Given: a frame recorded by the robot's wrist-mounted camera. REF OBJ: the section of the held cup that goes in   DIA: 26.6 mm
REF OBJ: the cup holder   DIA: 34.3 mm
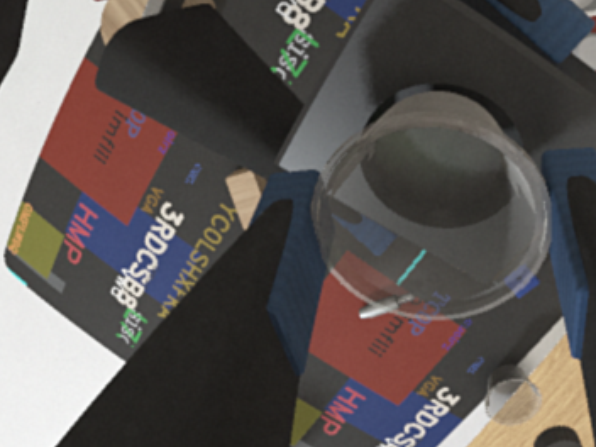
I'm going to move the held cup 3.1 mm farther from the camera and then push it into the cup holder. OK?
Not yet. Tilt the held cup's rear end 4° left and 4° farther from the camera, pivoting on its leading end. Then make that move, and push it straight in.

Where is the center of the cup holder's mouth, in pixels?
(440, 161)

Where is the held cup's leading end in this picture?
(437, 154)

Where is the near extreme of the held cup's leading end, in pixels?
(451, 92)

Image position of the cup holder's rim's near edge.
(458, 85)

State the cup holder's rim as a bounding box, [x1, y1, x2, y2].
[359, 83, 524, 228]

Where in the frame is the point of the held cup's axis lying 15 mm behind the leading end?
(434, 193)

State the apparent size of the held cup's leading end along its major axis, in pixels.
134

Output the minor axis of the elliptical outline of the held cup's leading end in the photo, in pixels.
120

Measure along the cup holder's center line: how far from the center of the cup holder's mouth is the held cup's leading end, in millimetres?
3.2 mm

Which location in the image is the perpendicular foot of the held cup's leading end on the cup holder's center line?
(439, 169)
